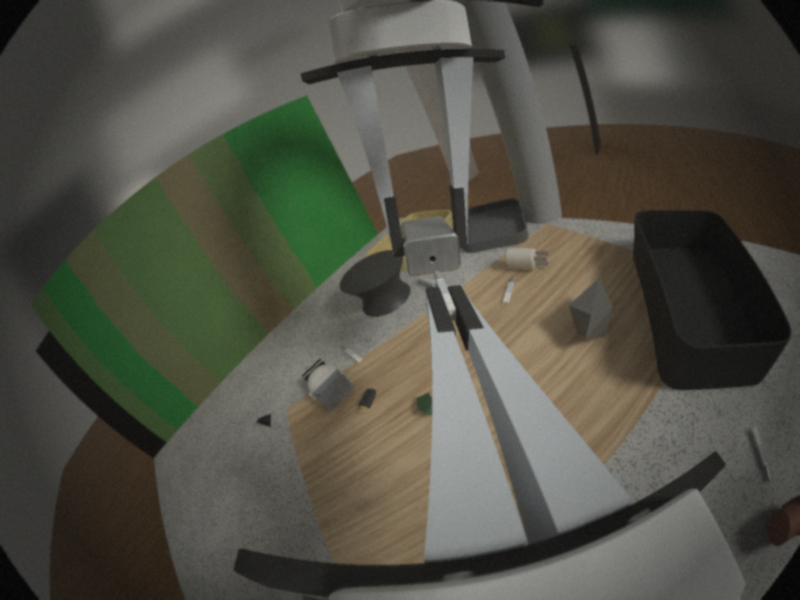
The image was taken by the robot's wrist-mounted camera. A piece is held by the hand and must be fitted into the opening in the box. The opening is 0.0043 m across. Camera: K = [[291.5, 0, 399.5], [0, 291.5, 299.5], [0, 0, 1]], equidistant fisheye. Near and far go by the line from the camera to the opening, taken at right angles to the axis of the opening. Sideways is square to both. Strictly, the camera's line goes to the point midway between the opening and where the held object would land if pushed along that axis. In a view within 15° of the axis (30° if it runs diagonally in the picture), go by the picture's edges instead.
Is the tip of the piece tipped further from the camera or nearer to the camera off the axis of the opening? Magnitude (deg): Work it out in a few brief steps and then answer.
If it were straight, the piece would be seen about 24° from end-on
It's seen about 24° from end-on
Its rear end leans 24 - 24 = 0°
Answer: 0°

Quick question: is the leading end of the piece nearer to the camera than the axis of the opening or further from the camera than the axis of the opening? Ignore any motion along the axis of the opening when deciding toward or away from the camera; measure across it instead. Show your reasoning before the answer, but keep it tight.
Tip at (436, 273), opening at (432, 259)
Gap along the axis ≈ 16.2 mm
Pushed straight in, it lands at (432, 264)
Its miss has a component of 4.9 px further from the camera
Scale that way ≈ 1.44 px/mm
Offset = 4.9 / 1.44 = 3.4 mm
Answer: further
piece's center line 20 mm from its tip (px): (441, 288)
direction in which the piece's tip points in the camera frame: [-0.03, -0.47, 0.88]
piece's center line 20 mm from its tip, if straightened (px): (442, 288)
